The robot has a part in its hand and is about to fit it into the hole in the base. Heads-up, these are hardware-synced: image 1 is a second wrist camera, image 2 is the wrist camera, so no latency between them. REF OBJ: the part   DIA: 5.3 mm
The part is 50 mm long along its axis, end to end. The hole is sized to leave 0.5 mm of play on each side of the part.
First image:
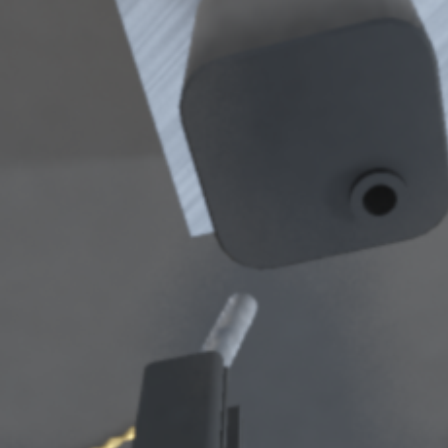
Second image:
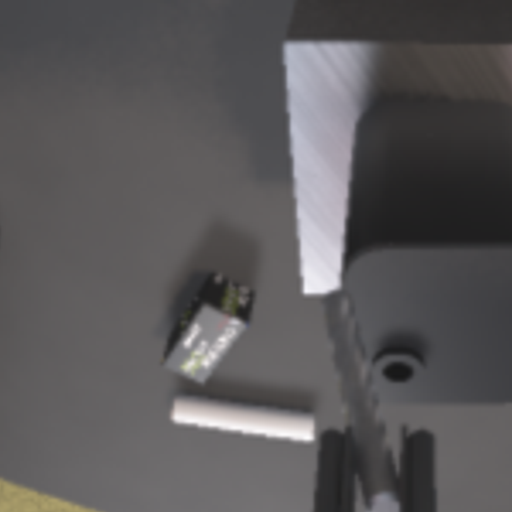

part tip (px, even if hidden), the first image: (243, 304)
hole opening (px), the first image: (379, 200)
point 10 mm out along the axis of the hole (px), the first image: (385, 226)
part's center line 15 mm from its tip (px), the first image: (225, 338)
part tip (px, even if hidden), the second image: (336, 299)
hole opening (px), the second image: (398, 372)
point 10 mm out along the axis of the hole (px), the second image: (397, 410)
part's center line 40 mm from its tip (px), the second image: (374, 459)
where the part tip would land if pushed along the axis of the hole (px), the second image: (339, 267)
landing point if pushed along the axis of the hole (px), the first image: (243, 281)
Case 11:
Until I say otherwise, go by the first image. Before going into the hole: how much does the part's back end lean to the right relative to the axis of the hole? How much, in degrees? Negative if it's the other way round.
-10
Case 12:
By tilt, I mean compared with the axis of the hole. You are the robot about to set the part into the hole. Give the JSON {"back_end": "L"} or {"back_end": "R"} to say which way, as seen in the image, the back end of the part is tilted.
{"back_end": "L"}
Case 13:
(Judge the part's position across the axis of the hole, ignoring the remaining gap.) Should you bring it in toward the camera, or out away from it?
In toward the camera
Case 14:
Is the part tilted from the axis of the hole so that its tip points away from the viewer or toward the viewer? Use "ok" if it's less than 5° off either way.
away
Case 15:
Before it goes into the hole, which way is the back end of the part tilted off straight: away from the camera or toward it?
The back end is tilted 10° toward the camera.
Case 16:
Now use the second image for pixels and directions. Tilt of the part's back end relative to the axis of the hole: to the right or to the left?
right
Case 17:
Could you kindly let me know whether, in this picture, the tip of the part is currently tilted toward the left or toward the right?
The tip is tilted toward the left.
